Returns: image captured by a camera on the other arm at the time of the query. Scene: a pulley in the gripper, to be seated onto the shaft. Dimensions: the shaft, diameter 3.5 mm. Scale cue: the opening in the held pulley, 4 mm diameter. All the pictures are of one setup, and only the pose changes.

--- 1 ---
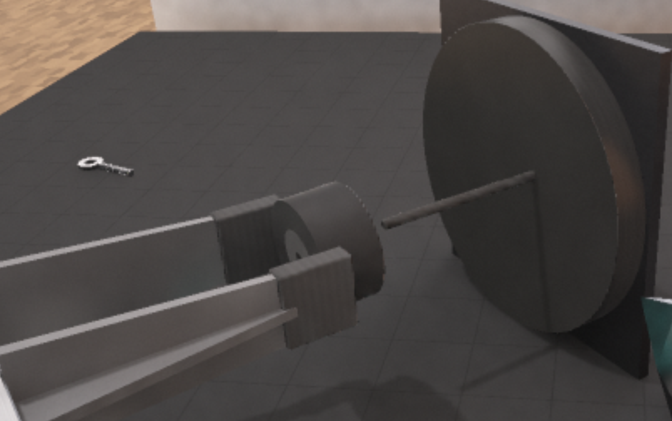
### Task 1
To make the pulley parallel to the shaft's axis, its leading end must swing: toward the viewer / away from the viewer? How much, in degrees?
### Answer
1 deg away
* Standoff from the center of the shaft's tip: 9.8 mm

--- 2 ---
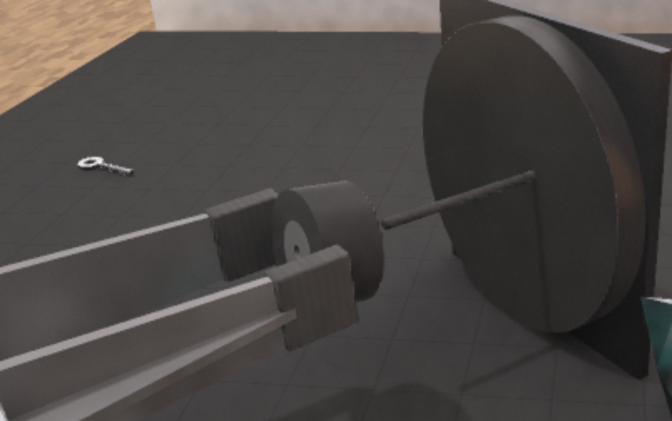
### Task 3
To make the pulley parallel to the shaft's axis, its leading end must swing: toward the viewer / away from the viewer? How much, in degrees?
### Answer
4 deg toward
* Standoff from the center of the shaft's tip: 11.7 mm

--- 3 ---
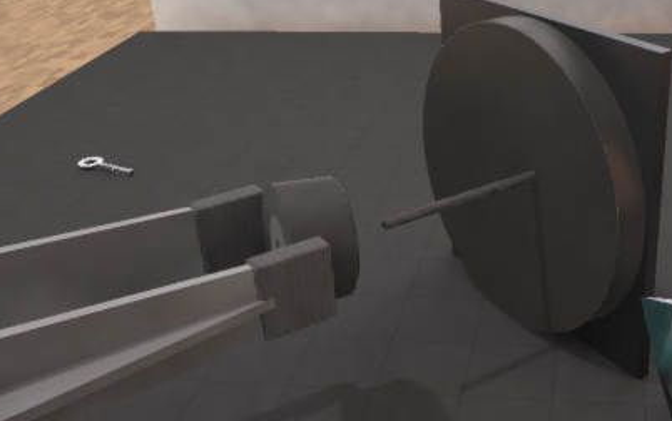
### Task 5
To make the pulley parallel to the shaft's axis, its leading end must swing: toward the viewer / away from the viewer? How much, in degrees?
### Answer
6 deg away
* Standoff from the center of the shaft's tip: 15.1 mm

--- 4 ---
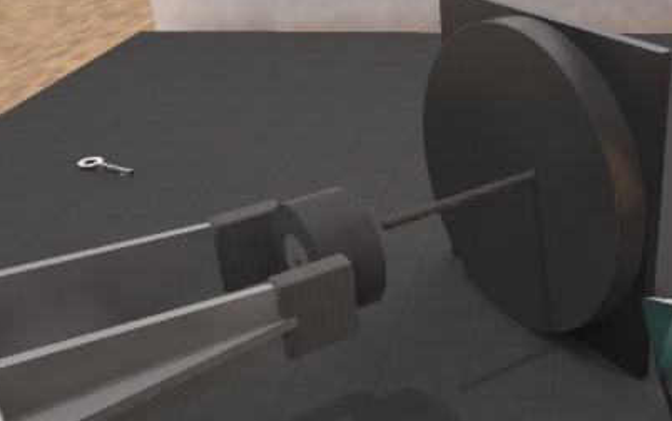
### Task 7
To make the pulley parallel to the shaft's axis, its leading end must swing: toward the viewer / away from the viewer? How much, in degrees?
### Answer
0 deg
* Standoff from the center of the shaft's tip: 12.6 mm

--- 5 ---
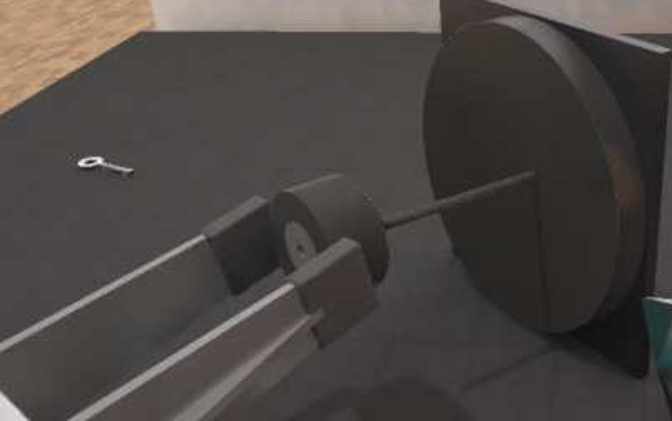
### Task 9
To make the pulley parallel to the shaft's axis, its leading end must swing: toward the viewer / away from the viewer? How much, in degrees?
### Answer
5 deg toward
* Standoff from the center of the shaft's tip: 9.4 mm

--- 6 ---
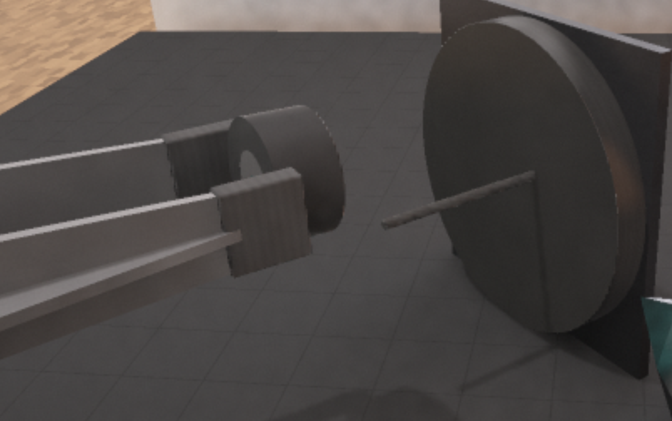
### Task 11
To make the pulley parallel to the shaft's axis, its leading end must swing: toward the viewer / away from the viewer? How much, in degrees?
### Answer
1 deg toward
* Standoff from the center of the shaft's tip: 20.3 mm

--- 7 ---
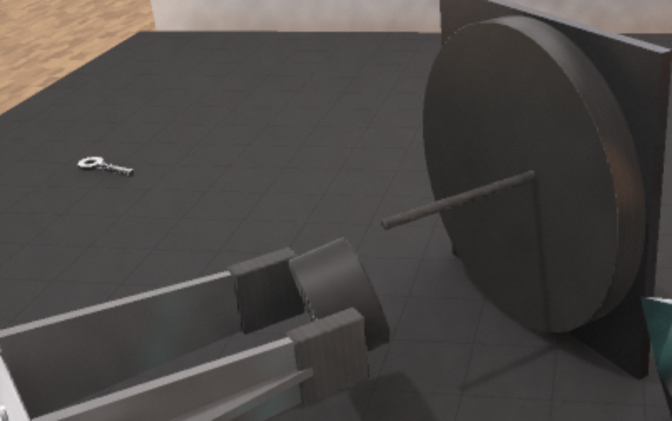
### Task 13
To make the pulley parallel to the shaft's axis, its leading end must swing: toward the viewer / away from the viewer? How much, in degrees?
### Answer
16 deg away
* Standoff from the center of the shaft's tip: 7.6 mm

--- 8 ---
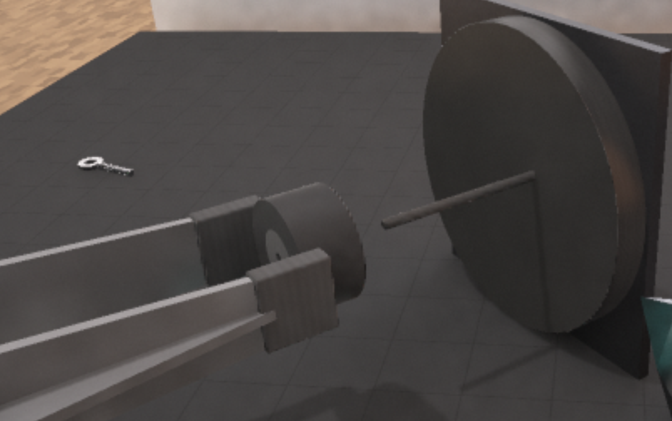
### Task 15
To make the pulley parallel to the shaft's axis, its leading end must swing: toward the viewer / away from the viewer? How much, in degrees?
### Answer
0 deg
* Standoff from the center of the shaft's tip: 15.9 mm
